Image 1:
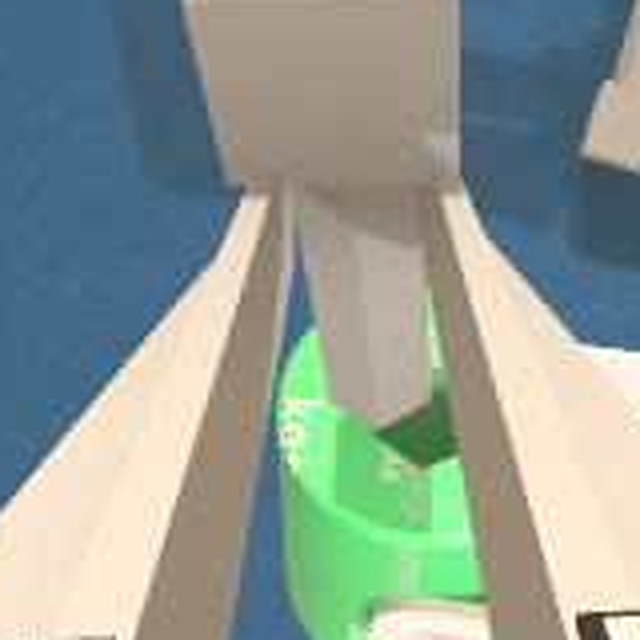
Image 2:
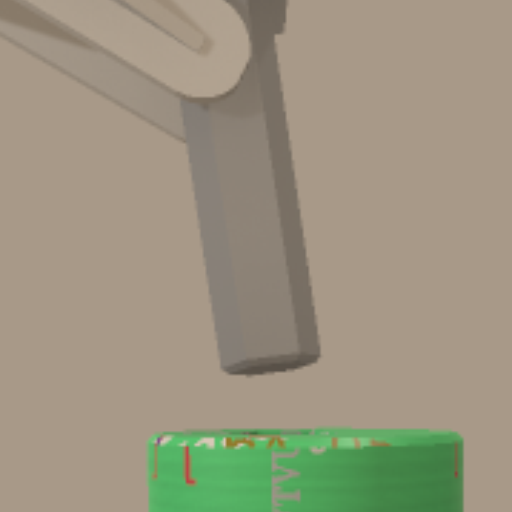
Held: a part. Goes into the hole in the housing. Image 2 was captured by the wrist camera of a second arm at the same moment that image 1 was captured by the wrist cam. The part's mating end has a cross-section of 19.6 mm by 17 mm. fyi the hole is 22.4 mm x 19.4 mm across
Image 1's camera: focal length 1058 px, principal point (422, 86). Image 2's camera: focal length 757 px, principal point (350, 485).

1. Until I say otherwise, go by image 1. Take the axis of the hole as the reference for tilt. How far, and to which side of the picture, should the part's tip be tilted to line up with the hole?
4.0° to the left
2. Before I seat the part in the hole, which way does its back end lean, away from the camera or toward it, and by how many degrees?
Toward the camera, by 7.7 degrees.
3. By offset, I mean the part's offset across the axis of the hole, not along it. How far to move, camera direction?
2.0 mm away from the camera.
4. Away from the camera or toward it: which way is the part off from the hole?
toward
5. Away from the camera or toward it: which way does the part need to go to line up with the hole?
away
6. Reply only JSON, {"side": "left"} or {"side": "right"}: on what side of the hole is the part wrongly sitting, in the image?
{"side": "left"}
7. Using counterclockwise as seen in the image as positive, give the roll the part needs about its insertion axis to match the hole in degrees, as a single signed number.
-5.4
